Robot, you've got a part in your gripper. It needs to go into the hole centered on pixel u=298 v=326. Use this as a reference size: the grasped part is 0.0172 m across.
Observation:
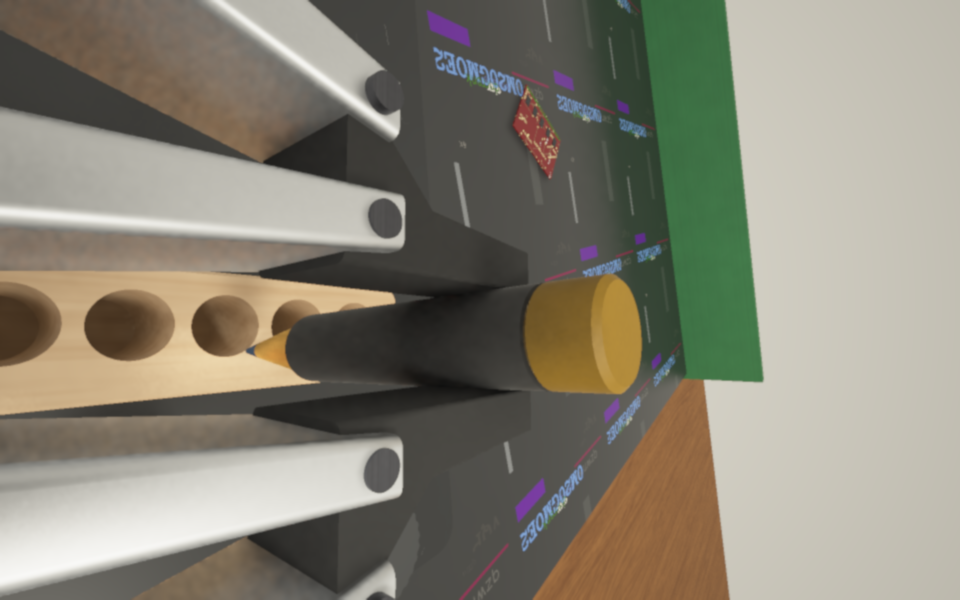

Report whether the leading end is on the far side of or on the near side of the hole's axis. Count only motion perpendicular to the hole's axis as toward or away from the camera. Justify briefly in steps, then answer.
Leading end at [248, 351], hole at [298, 326]
Gap along the axis ≈ 1.2 mm
Pushed straight in, it lands at [246, 350]
Its miss has a component of 51.4 px to the near side
Scale that way ≈ 3.01 px/mm
Offset = 51.4 / 3.01 = 17.1 mm
=> near side
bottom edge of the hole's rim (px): [298, 353]
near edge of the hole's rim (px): [271, 326]
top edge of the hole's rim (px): [299, 299]
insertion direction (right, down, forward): [-0.78, 0.07, 0.62]
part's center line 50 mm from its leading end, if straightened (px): [339, 353]
